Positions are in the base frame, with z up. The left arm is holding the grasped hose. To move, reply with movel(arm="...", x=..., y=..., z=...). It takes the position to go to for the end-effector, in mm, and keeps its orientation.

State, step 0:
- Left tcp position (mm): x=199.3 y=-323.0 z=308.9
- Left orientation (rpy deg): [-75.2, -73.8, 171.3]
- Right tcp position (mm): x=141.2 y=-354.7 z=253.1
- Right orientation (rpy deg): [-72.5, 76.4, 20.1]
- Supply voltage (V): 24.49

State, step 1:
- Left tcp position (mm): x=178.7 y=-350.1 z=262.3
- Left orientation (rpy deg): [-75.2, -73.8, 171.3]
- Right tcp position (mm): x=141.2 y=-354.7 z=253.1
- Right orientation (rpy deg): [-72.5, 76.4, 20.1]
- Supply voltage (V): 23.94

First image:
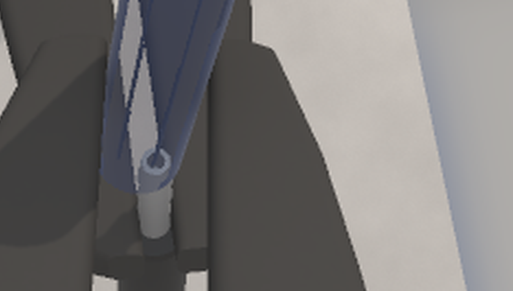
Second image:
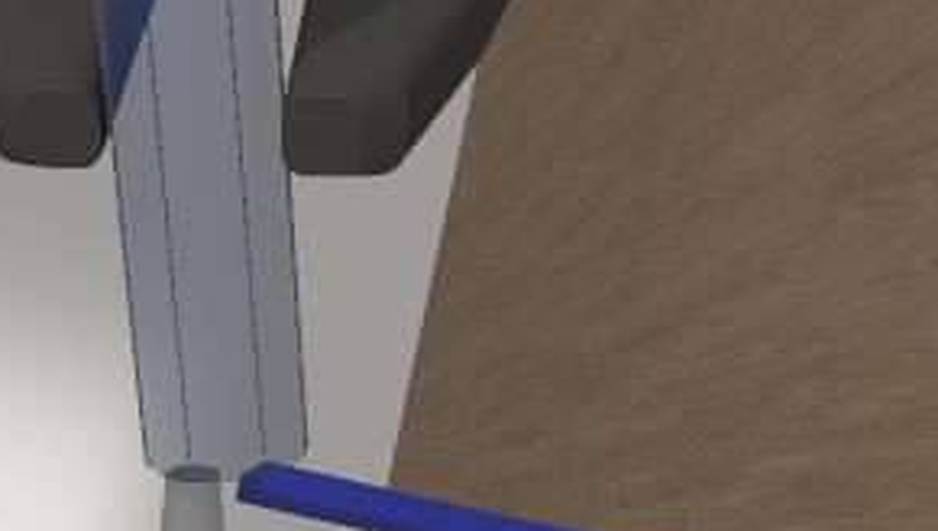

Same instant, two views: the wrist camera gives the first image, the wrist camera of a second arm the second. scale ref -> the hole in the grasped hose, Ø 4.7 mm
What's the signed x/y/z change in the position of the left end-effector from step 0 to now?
x=-20.6 y=-27.1 z=-46.6
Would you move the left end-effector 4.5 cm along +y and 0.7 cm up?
movel(arm="left", x=178.7, y=-305.1, z=269.3)
